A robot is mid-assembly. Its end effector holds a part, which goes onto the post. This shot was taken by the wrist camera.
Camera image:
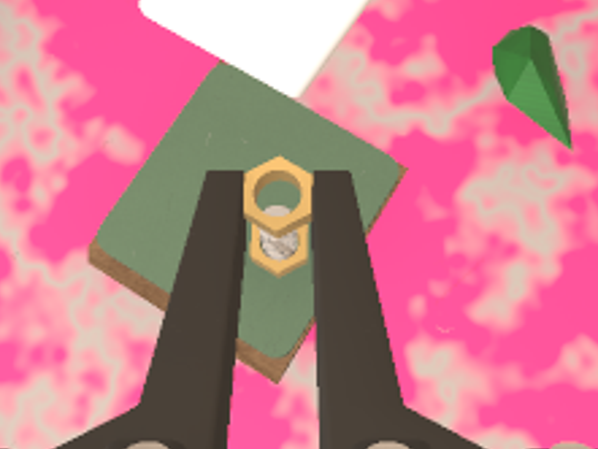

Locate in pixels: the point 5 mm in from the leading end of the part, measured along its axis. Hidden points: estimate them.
[277, 193]
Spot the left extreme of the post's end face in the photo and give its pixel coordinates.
[258, 222]
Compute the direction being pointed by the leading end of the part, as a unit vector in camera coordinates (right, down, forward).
[0.05, 0.29, 0.96]
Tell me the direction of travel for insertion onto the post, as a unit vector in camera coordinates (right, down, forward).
[0.02, 0.29, 0.96]
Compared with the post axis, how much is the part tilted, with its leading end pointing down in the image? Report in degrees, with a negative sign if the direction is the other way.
0
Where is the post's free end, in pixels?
[276, 222]
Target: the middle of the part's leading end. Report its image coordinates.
[279, 202]
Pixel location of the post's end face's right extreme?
[295, 222]
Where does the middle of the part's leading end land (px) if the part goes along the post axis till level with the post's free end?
[281, 218]
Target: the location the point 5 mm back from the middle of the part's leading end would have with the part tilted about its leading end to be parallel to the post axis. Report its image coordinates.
[278, 193]
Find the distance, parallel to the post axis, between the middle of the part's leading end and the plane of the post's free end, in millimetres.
Unclear when looking along the axis: roughly 0 to 13 mm. A look from the side would help.
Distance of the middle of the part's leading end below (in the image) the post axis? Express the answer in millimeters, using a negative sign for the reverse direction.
-0.7
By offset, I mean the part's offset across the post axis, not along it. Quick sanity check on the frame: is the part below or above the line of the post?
Above
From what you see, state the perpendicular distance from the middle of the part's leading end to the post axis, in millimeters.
1.0
